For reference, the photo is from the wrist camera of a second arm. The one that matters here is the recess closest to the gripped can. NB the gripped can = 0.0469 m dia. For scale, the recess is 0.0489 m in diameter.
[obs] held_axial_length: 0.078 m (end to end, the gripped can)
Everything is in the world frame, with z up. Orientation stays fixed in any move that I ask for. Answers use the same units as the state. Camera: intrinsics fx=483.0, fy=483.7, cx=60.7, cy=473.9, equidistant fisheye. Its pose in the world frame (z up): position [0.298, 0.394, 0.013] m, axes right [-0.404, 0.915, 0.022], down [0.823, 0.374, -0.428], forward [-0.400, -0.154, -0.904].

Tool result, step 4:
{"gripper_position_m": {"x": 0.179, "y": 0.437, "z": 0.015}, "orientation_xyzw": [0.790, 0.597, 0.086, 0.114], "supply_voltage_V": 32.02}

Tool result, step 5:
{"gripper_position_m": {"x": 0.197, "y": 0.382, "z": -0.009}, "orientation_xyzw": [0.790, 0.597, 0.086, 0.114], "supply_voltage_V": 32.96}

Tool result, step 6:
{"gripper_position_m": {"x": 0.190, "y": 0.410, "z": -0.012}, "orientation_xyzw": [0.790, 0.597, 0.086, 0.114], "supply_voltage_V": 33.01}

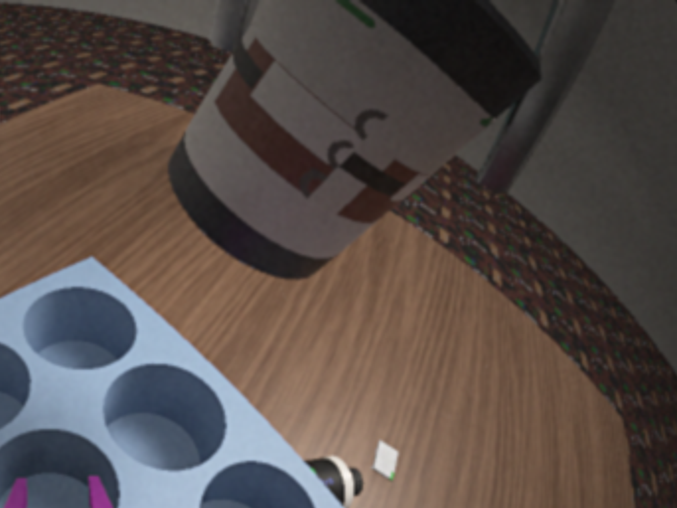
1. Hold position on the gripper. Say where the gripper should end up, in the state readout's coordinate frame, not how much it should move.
{"x": 0.190, "y": 0.410, "z": -0.012}
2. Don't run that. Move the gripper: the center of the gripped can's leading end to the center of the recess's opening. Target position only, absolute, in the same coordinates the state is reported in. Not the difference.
{"x": 0.198, "y": 0.408, "z": -0.101}
